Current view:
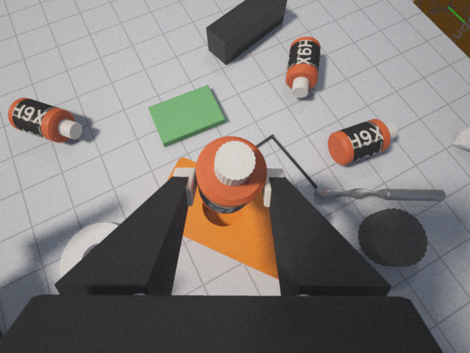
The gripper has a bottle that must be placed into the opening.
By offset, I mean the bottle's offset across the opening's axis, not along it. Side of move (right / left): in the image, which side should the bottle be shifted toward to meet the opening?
Left

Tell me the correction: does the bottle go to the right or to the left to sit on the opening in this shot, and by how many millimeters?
To the left, 2.6 millimeters

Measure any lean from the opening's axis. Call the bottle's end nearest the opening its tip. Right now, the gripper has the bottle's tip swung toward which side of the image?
Left

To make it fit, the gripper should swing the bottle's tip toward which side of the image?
Right

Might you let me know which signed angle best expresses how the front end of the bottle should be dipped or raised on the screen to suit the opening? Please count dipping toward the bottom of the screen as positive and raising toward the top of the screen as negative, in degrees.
+5°

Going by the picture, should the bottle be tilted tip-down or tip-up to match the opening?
tip-down

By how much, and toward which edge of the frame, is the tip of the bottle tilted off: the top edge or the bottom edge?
5° toward the top edge
